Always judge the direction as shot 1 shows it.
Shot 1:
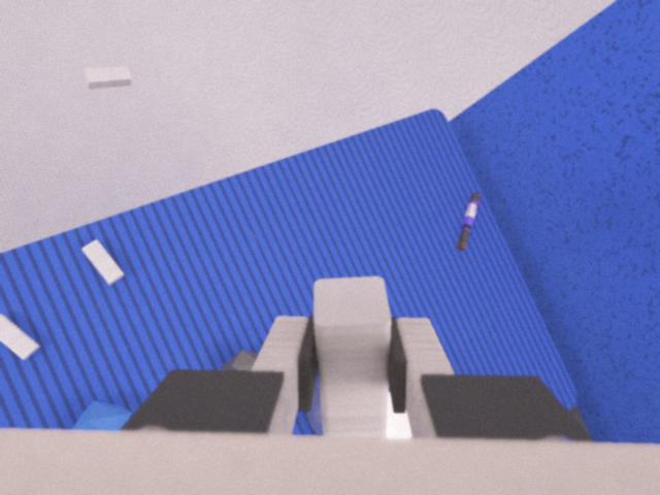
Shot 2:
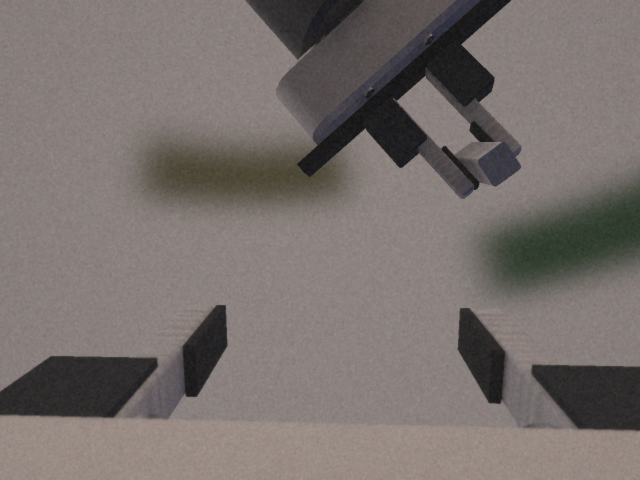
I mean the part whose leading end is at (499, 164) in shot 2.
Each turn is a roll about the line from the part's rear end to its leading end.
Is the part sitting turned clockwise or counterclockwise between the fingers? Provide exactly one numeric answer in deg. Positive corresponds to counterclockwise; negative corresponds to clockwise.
4
